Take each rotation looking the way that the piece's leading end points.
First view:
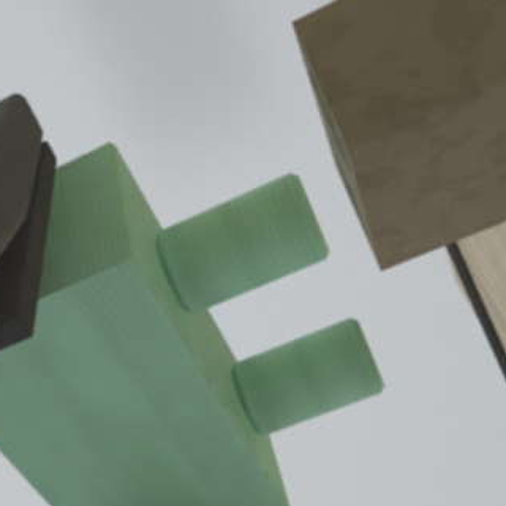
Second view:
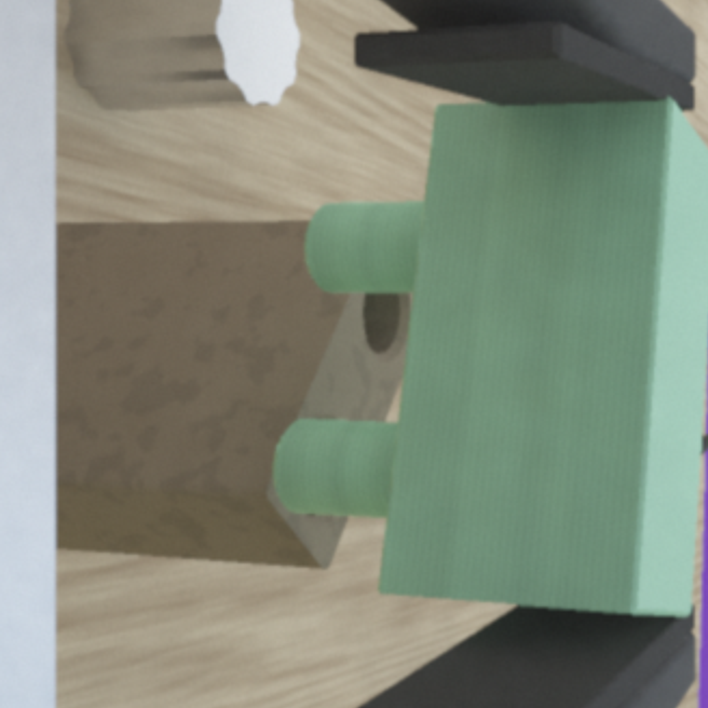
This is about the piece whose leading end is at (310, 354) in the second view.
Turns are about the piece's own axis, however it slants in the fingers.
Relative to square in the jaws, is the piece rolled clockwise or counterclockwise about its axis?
clockwise
